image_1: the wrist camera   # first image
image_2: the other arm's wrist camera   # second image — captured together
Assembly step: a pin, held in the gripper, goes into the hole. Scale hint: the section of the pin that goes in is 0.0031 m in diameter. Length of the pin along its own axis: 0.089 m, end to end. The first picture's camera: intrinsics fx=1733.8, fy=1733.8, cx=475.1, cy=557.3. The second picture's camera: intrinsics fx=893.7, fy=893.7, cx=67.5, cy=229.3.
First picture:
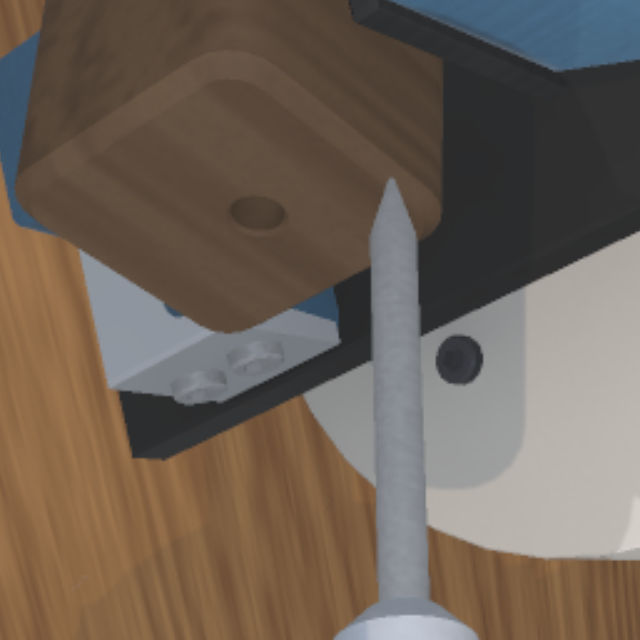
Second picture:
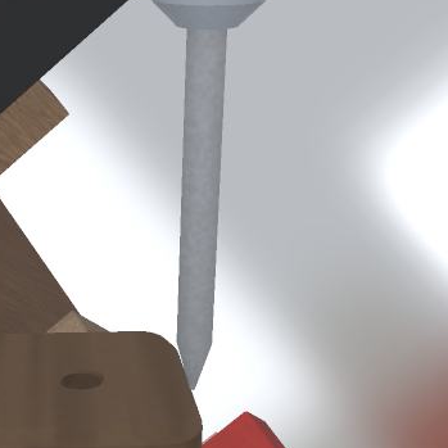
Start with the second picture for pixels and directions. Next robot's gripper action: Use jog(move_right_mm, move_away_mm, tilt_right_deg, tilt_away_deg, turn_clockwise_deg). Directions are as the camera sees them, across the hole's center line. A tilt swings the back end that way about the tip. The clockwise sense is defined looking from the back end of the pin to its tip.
jog(-10.2, 1.8, 0, 4, 0)

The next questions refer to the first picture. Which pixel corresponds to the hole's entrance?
(257, 216)

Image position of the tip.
(391, 180)

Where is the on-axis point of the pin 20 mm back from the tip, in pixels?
(399, 437)

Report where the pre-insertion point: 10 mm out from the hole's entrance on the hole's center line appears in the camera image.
(248, 332)

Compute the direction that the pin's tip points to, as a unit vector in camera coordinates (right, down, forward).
[-0.04, -0.90, 0.43]

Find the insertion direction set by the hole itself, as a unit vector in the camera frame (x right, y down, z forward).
[0.00, -0.88, 0.48]

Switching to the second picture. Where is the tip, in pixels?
(192, 388)

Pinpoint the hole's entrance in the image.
(80, 378)

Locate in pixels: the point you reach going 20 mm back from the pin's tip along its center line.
(201, 175)

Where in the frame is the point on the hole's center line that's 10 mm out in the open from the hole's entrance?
(79, 277)

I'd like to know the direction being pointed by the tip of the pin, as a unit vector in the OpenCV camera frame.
[0.01, 0.94, 0.35]

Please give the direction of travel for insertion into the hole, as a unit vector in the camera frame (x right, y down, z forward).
[0.01, 0.96, 0.28]

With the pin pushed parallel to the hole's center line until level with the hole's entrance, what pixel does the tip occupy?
(192, 390)

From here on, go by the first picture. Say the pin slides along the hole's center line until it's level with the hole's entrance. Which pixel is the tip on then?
(391, 178)

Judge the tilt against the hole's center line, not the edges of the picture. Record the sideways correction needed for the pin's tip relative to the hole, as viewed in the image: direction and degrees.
Right, 3°
